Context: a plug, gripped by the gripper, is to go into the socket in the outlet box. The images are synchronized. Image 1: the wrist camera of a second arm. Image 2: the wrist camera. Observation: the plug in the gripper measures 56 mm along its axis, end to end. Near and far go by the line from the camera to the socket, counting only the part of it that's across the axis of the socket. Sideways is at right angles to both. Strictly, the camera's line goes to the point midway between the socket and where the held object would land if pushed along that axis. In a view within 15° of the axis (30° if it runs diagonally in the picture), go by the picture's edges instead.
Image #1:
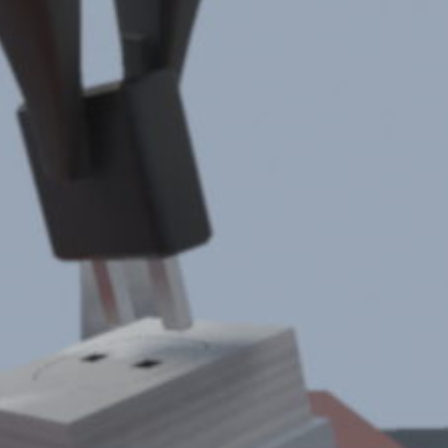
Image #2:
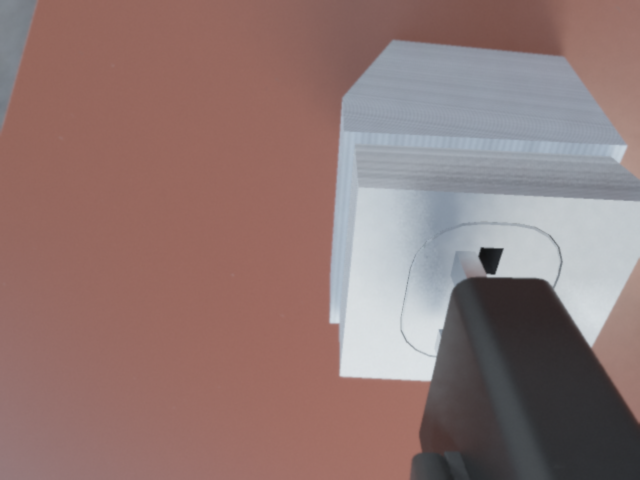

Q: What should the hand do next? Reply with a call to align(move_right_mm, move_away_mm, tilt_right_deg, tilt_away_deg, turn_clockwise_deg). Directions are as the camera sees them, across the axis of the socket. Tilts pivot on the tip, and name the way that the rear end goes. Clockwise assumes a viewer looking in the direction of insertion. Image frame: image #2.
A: align(5.3, 6.8, -1, 0, 1)

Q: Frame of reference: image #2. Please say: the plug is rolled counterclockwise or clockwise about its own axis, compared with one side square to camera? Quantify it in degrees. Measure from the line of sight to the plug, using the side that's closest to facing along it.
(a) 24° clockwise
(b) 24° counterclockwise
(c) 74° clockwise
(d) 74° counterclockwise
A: a
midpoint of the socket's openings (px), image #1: [119, 360]
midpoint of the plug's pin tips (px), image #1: [149, 326]
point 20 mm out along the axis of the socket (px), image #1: [100, 278]
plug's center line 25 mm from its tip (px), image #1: [123, 223]
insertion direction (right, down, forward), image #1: [0.21, 0.96, 0.20]
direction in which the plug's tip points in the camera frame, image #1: [0.22, 0.95, 0.21]
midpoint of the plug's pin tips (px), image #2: [452, 302]
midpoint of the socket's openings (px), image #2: [476, 298]
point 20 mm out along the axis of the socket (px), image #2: [502, 364]
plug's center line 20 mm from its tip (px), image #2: [477, 374]
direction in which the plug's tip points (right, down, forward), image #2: [0.01, -0.56, 0.83]
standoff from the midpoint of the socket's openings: 0.60 cm
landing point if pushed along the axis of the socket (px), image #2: [447, 284]
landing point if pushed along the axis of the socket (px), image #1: [155, 351]

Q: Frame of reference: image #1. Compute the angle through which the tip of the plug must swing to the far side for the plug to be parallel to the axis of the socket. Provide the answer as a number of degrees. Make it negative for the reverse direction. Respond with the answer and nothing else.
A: -1

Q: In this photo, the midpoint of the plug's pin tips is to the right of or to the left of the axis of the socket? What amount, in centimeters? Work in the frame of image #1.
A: 0.85 cm right

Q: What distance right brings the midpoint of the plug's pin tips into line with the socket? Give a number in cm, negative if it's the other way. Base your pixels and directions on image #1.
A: -0.85
